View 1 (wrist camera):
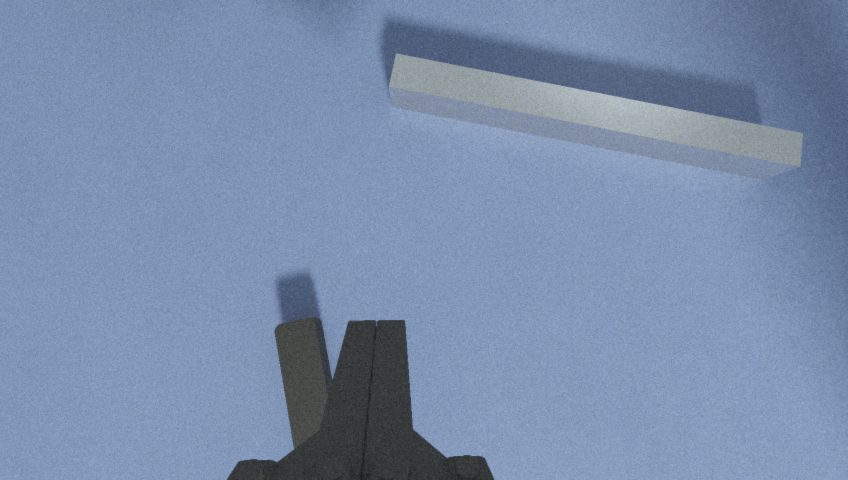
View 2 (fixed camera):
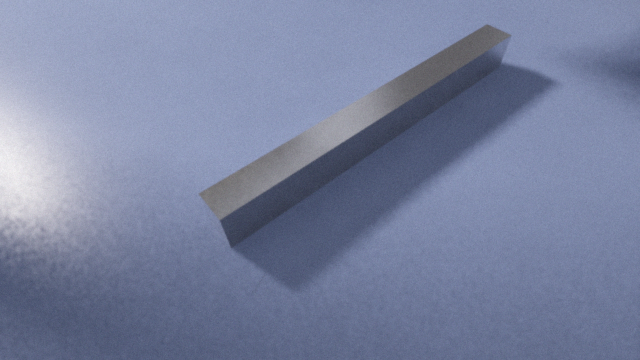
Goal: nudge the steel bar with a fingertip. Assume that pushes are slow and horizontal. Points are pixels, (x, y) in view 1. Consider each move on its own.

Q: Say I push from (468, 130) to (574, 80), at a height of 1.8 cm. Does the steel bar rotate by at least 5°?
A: Yes

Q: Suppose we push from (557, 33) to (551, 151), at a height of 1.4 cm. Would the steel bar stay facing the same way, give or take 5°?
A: No

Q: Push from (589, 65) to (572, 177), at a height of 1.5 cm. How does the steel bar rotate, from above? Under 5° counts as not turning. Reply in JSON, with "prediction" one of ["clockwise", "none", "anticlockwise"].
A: {"prediction": "anticlockwise"}

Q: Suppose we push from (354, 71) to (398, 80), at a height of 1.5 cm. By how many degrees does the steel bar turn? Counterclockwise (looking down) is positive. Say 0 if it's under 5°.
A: 0

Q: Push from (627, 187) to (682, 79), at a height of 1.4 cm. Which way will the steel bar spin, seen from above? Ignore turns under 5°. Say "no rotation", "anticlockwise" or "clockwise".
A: anticlockwise

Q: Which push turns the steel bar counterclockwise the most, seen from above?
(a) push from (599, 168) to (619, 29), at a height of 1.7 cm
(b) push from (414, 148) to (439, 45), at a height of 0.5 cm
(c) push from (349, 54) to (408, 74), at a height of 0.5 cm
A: (a)
